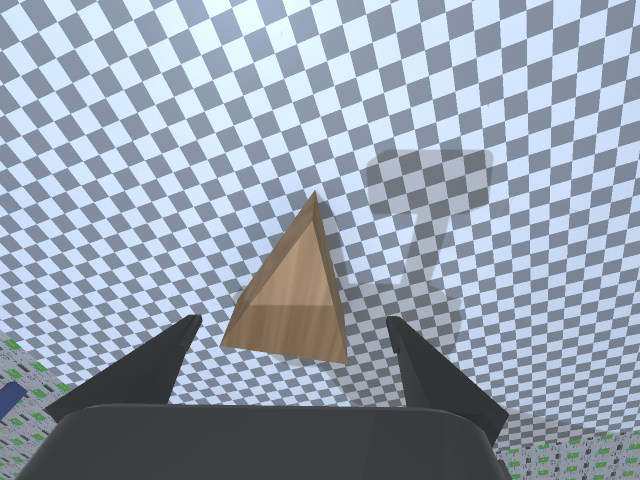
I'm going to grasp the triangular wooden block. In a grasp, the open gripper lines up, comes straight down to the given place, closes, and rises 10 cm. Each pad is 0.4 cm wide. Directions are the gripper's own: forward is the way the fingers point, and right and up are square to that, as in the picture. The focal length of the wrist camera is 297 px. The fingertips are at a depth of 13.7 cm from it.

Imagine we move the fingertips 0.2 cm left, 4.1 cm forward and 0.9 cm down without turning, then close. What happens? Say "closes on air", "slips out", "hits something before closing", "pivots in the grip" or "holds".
holds

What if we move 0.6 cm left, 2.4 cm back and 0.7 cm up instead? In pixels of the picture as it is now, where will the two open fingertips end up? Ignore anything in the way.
(161, 348) and (384, 350)

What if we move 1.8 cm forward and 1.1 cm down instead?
(218, 308) and (377, 309)

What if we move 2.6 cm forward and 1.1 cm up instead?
(216, 265) and (379, 266)

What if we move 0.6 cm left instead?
(188, 316) and (372, 318)

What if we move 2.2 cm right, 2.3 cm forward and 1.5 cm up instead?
(257, 263) and (425, 264)

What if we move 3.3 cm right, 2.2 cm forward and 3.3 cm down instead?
(282, 333) and (430, 335)
